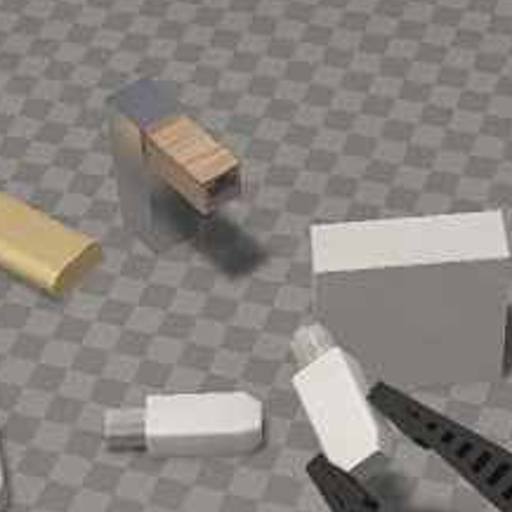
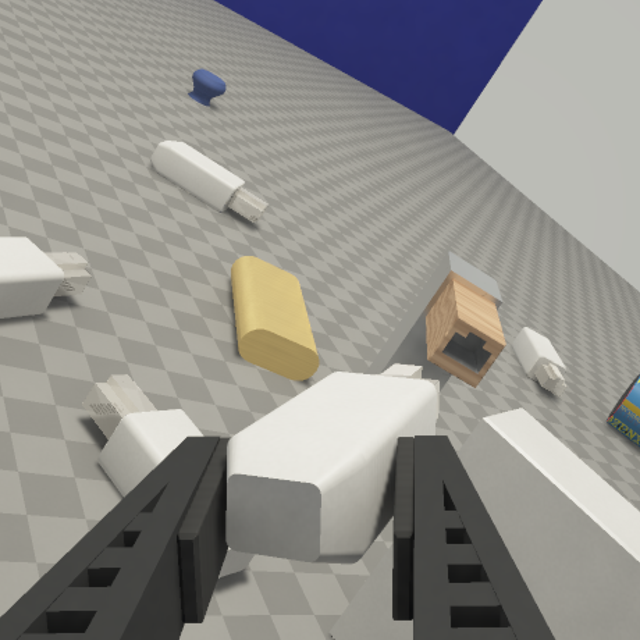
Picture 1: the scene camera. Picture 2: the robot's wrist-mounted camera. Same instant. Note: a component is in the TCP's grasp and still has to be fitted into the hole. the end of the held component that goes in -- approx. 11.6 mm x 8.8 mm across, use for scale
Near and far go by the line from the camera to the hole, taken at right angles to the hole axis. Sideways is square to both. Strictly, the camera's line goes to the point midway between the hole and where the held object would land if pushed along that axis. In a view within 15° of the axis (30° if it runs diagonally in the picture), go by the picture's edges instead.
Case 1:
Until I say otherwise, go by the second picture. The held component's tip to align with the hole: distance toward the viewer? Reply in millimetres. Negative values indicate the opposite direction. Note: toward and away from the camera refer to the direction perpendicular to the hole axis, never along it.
-28
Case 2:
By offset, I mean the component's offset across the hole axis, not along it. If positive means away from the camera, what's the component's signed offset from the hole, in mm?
-28 mm
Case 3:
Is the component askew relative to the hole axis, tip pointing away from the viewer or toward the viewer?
away
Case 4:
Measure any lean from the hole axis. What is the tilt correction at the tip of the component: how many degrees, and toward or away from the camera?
11.4° toward the camera
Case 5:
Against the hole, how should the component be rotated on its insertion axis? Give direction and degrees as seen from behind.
Clockwise 32.4°
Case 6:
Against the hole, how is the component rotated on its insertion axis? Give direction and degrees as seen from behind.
Anticlockwise 32.4°
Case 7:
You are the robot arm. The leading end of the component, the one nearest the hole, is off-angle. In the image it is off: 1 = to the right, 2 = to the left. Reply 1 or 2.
1
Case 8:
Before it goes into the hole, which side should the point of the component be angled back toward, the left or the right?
It should be angled back toward the left.
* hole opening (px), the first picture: (222, 189)
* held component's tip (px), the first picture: (308, 336)
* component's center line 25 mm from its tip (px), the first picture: (335, 394)
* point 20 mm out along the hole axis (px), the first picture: (257, 219)
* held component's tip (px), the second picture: (407, 395)
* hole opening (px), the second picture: (466, 353)
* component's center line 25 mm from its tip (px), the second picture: (359, 438)
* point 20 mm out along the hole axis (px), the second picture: (471, 383)
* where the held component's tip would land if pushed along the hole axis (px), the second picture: (409, 260)
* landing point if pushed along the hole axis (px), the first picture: (153, 196)
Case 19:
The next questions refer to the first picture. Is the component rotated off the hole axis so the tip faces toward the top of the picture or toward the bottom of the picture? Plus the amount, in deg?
16.9° up
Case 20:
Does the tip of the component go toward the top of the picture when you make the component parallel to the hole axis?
no
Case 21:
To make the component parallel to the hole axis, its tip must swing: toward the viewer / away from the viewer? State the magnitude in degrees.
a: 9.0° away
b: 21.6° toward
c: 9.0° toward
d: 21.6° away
c
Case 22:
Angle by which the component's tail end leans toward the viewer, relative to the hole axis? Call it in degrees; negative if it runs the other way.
+9.0
